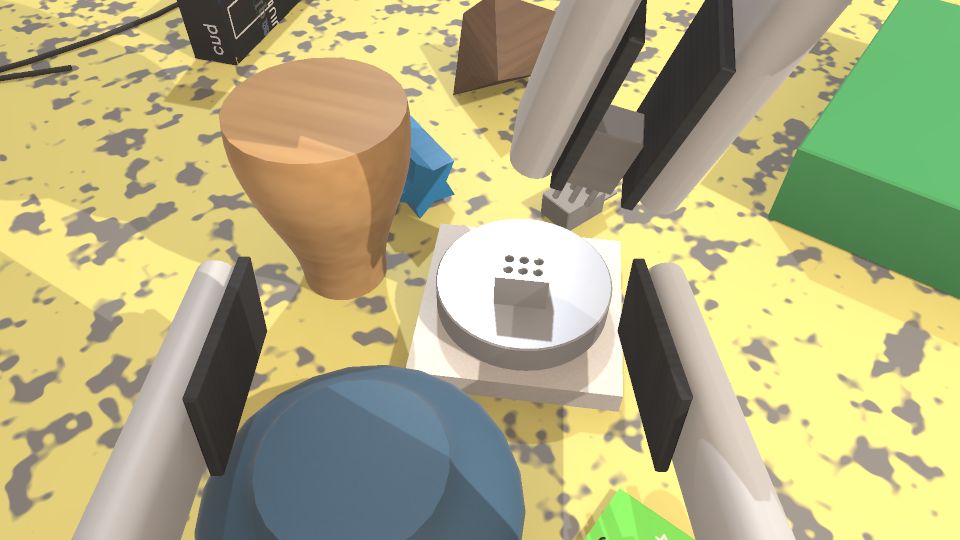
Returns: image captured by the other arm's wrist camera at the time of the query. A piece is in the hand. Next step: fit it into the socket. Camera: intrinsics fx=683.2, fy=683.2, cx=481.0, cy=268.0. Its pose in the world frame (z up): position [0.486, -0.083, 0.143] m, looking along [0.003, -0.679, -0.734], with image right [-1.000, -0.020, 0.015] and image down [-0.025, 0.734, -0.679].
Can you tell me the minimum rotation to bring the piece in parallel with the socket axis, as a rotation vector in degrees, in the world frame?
[13, 13, 0]
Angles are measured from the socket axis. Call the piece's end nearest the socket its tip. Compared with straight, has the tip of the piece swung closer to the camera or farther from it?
farther
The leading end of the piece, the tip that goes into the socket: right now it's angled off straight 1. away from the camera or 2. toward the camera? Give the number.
1
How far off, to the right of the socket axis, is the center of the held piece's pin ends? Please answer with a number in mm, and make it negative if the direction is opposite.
8.8
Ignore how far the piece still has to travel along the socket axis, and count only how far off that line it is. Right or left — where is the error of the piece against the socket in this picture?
Right
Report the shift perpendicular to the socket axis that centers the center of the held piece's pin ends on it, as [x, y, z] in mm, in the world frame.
[8.8, -0.5, 0.0]
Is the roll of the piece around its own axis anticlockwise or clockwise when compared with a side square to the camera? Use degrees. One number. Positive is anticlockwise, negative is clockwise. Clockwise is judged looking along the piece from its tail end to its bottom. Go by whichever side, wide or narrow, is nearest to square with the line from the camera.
19
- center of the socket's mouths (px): (523, 265)
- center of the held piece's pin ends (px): (571, 194)
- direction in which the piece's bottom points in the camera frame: [-0.22, 0.48, 0.85]
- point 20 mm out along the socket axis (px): (529, 201)
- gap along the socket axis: 22.9 mm
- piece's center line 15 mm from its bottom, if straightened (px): (580, 135)
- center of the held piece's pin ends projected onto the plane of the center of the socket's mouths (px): (561, 267)
